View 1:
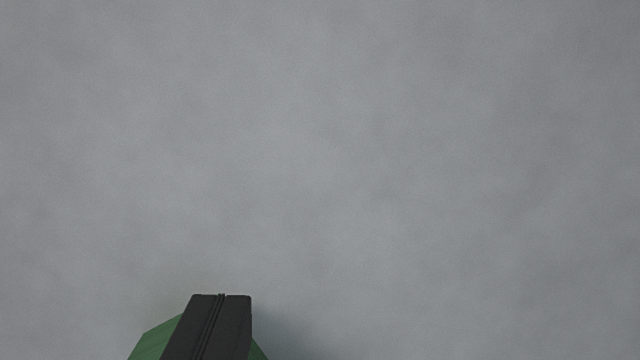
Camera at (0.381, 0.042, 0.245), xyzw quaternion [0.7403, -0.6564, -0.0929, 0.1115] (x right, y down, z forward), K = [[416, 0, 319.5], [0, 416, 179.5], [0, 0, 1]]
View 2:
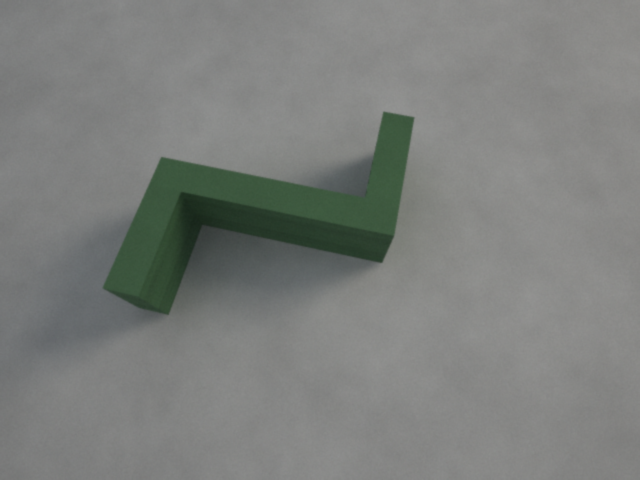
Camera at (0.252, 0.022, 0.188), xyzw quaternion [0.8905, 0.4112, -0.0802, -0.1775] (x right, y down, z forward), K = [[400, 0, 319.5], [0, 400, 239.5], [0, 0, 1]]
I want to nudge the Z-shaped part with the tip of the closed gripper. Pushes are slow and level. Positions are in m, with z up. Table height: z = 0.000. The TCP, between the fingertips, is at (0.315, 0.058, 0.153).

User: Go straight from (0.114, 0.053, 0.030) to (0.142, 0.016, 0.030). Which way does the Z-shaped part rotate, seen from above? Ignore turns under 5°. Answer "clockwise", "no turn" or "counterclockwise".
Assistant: counterclockwise
